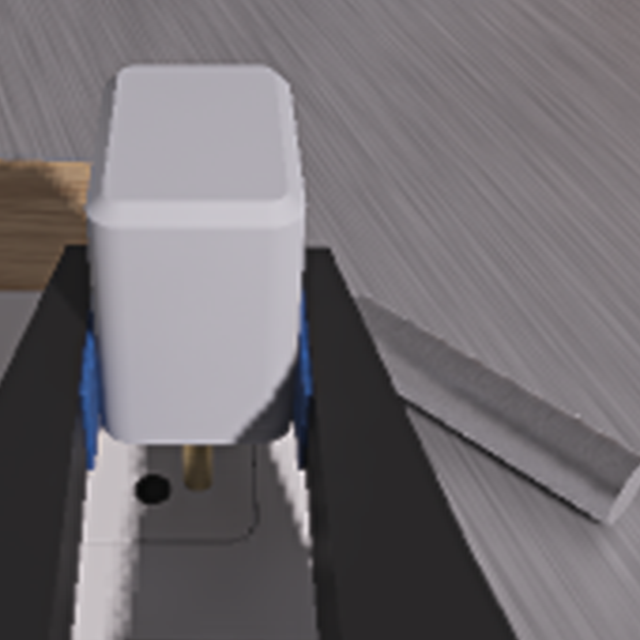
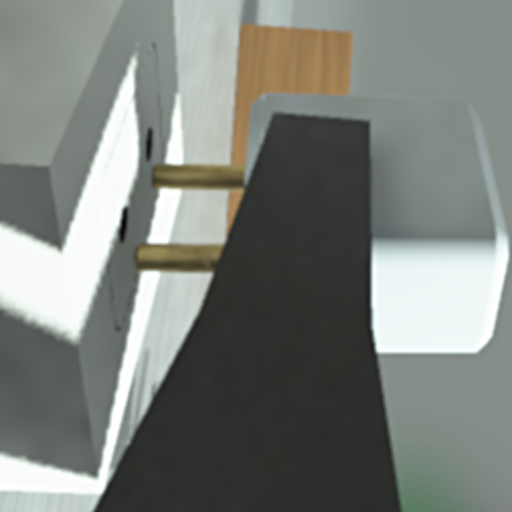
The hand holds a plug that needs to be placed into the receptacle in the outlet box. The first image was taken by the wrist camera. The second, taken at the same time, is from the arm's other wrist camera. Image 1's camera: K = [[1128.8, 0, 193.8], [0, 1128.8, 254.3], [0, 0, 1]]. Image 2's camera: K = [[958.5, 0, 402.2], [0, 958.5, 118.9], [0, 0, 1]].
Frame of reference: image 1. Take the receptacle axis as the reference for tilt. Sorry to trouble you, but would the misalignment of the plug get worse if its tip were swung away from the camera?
No
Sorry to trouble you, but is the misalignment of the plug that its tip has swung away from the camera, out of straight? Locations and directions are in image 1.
No
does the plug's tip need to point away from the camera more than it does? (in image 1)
yes
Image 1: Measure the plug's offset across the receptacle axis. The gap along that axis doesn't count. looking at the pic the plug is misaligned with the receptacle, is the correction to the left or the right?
to the left
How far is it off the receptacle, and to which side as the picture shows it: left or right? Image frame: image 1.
7 mm to the right
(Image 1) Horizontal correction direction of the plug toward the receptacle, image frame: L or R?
L
